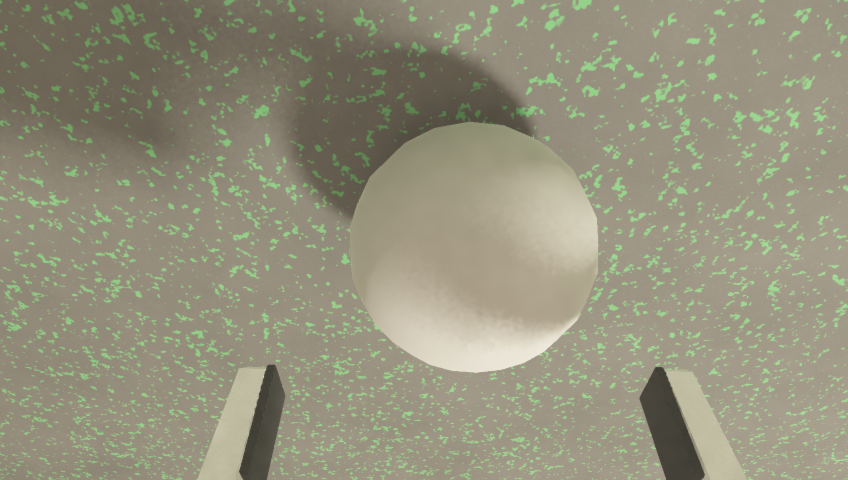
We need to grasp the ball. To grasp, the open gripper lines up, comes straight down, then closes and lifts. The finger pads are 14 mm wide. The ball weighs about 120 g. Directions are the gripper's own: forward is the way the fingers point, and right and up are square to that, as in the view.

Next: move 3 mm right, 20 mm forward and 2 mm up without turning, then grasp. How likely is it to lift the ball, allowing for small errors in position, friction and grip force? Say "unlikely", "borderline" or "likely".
unlikely

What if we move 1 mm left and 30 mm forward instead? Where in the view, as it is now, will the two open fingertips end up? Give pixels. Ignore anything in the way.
(300, 289) and (612, 291)

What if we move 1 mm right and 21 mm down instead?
(298, 422) and (627, 424)
